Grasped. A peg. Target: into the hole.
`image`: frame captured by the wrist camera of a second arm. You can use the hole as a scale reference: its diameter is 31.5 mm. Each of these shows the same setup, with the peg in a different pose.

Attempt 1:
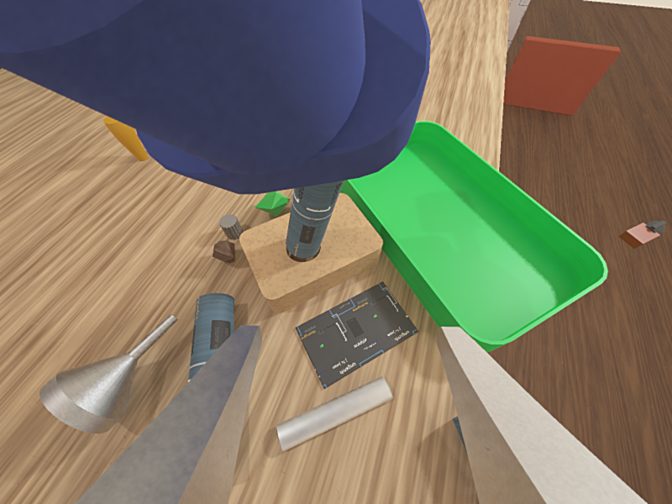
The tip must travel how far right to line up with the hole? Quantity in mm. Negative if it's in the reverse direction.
-0.3

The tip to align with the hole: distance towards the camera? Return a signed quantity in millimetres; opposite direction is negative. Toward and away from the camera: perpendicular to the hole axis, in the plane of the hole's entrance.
0.2

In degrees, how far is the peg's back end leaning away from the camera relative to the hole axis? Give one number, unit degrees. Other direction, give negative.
-4

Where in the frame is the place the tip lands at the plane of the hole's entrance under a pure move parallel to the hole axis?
x=303, y=247

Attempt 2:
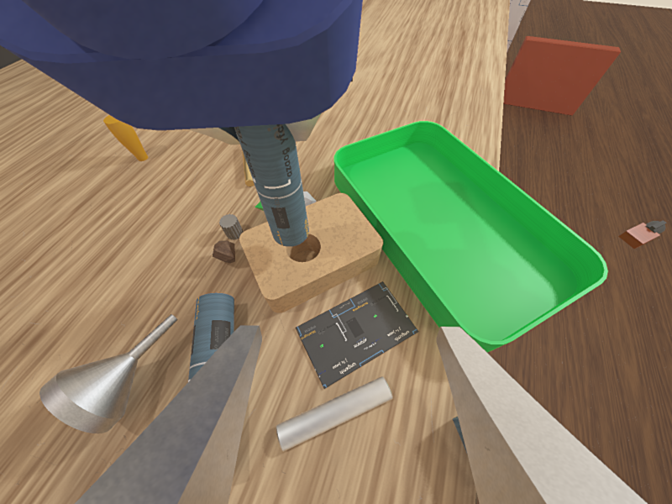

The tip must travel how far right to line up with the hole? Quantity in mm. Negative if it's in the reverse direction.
7.6

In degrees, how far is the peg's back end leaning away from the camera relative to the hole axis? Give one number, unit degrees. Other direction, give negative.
0

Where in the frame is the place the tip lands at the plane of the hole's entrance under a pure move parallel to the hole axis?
x=294, y=247

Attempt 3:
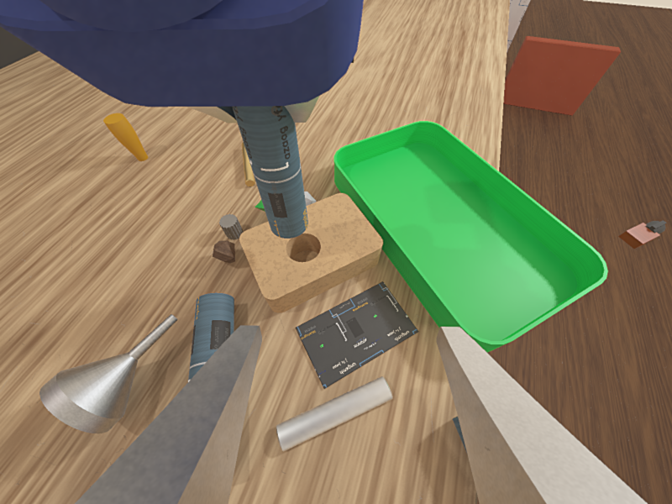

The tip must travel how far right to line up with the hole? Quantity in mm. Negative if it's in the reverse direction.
7.3

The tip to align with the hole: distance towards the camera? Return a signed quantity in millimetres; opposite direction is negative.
2.1

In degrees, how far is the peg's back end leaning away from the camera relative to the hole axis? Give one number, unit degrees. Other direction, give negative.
3

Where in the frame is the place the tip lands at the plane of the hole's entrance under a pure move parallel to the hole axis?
x=295, y=247

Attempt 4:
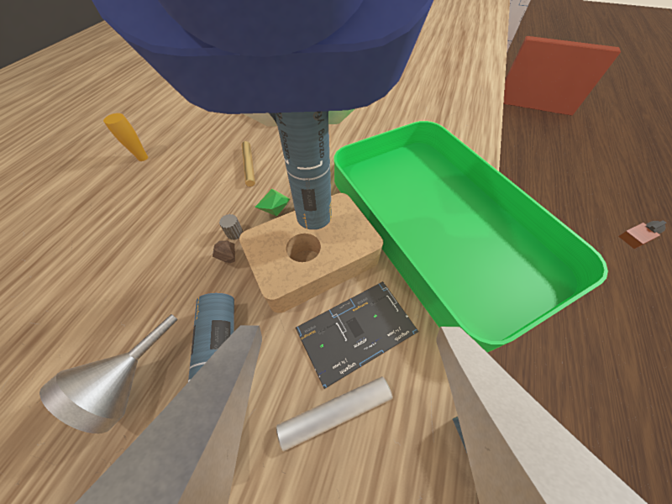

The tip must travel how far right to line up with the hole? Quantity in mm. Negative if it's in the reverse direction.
-13.5

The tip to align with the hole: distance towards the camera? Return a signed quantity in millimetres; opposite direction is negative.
13.7

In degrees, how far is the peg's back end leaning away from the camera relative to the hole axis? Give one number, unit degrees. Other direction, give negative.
0

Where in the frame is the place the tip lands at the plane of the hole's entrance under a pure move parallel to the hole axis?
x=316, y=233

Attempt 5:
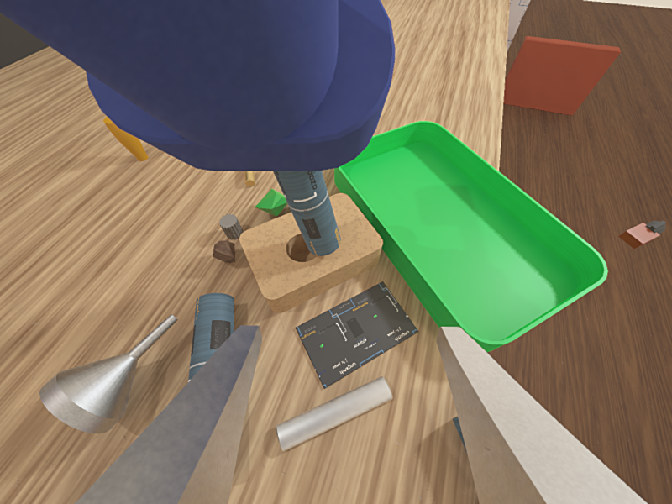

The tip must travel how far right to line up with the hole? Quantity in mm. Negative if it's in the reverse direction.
-18.8

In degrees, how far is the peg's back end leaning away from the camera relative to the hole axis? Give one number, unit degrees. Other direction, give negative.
6

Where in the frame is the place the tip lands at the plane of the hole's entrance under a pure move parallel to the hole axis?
x=324, y=246

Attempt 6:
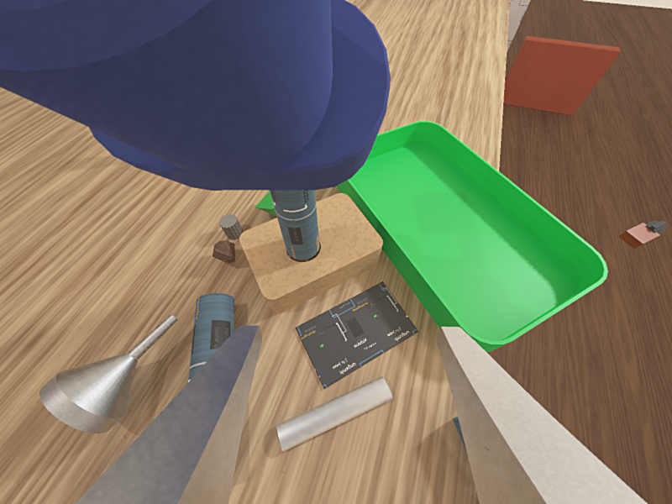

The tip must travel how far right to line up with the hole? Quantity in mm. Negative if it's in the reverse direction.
0.2

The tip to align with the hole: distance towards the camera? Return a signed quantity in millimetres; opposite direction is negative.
0.4

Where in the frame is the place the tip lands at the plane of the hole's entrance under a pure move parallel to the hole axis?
x=303, y=246

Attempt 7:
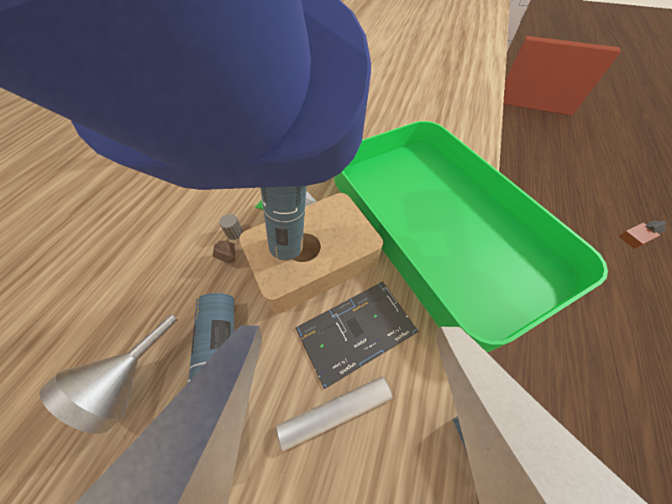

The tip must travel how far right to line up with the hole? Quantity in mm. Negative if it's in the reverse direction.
15.0

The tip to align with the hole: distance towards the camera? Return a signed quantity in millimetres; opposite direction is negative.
4.8

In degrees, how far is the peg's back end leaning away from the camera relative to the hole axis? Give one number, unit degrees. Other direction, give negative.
-3

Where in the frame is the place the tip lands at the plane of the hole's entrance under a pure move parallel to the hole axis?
x=286, y=246

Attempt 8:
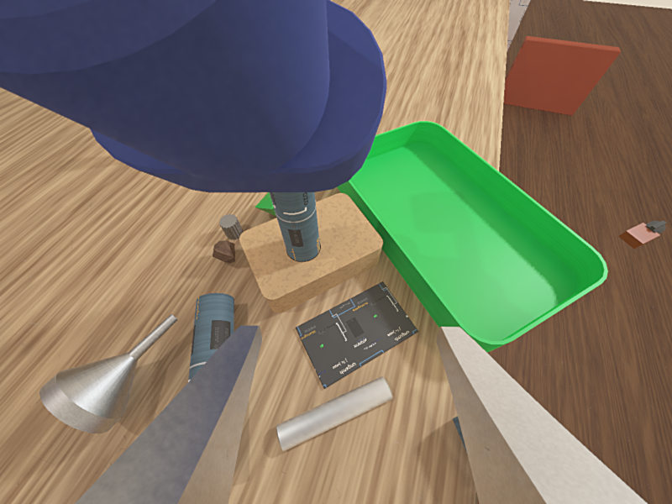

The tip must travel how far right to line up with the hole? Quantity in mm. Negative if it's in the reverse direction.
0.0

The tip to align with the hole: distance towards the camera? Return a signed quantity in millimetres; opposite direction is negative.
0.0

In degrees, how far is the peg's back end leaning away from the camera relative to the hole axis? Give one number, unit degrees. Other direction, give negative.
0

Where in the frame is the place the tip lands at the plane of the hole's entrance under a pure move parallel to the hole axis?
x=303, y=247
